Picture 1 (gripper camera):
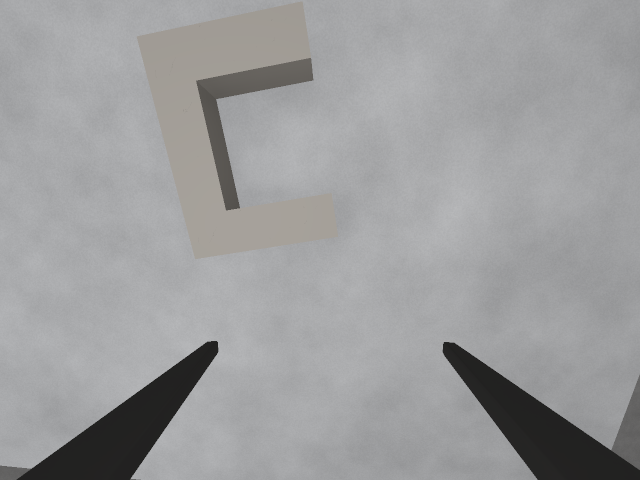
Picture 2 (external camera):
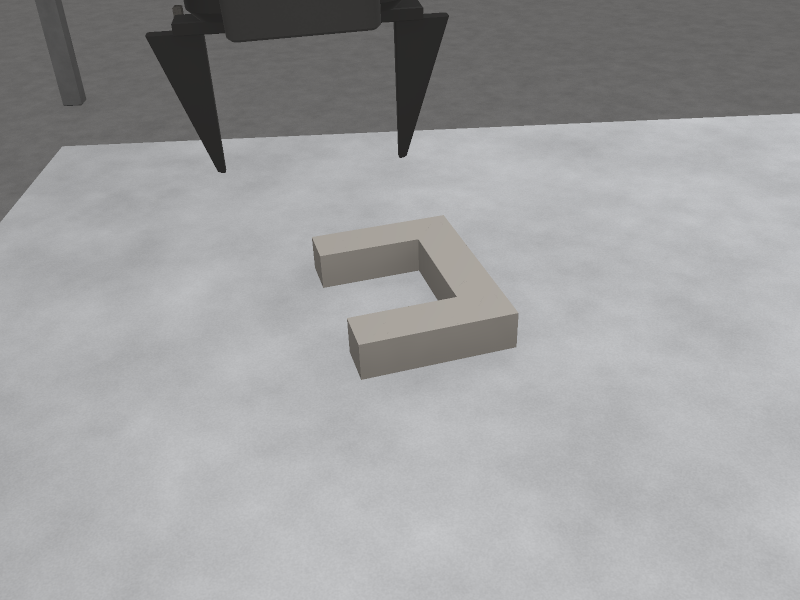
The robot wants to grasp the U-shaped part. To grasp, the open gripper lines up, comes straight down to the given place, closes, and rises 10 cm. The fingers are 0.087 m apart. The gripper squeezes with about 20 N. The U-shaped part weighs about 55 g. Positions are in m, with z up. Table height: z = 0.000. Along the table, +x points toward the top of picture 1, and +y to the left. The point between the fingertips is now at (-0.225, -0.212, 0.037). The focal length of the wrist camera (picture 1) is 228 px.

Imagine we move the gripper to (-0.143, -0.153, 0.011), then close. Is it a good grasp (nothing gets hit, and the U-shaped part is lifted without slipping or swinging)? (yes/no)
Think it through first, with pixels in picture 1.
Open fingertips: (102, 144) and (294, 140)
Their height above the table: 0.011 m
Way in: clear.
The fingers overlap it by 0.006 m from their tips.
Width at the pads: 0.019 m
Once gripped, the pads press on it about 10° from head-on.
Weight: about 55 g
Center of mass: (236, 149), 0.017 m horizontally from the middle of where it's gripped
The pads can hold that.
Answer: yes

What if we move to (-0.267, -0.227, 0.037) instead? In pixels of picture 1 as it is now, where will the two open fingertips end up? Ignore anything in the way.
(262, 437) and (471, 440)

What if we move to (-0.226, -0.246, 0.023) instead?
(307, 328) and (504, 329)

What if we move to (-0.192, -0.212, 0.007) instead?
(241, 248) and (418, 246)

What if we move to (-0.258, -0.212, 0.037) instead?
(224, 418) and (435, 421)

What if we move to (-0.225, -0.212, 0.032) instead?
(224, 337) and (435, 338)

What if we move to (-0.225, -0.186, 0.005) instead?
(198, 307) and (362, 307)

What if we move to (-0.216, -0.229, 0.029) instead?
(265, 315) and (476, 315)
